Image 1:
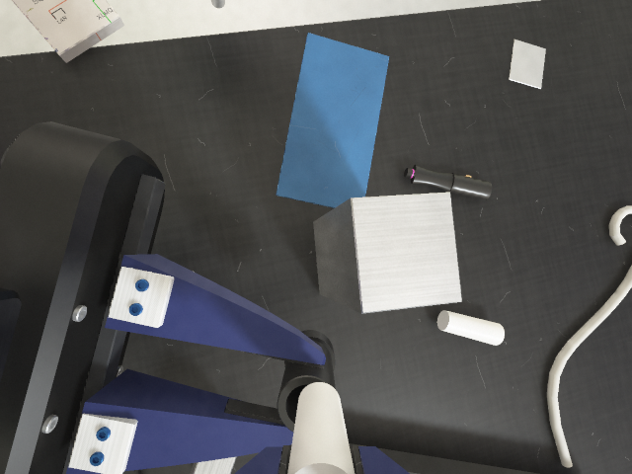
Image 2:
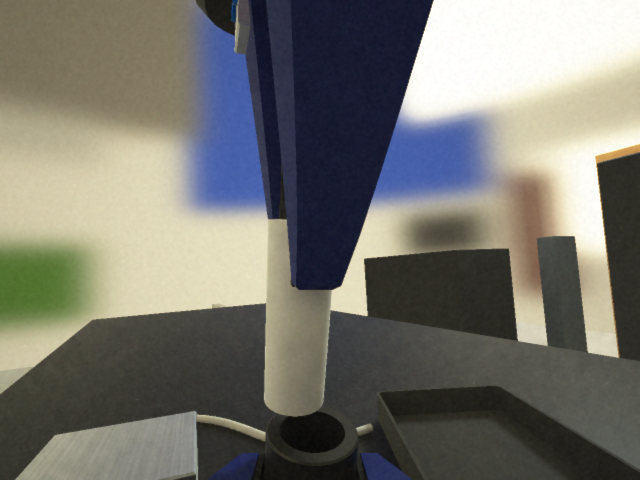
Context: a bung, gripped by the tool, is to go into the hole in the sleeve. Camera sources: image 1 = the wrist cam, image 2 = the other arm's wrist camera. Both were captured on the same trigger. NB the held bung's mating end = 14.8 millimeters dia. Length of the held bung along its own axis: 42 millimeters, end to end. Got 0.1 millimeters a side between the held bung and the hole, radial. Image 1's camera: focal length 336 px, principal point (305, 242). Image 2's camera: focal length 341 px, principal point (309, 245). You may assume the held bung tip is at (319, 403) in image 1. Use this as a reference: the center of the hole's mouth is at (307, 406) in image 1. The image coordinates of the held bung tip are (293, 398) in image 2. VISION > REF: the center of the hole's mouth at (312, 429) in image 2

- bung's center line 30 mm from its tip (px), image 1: (320, 462)
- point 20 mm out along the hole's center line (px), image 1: (305, 439)
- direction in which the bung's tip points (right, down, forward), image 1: [0.03, 0.00, 1.00]
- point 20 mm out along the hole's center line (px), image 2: (316, 346)
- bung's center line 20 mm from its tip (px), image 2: (297, 316)
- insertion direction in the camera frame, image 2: [-0.05, 0.99, 0.10]
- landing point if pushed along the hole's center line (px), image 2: (292, 420)
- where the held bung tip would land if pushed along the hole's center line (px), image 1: (319, 395)
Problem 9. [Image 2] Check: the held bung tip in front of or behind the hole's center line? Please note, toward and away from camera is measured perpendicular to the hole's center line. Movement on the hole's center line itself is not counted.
behind
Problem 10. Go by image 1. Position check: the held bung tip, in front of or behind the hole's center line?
in front
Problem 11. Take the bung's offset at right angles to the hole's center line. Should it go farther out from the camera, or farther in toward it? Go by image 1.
Farther out from the camera, 3.8 mm.
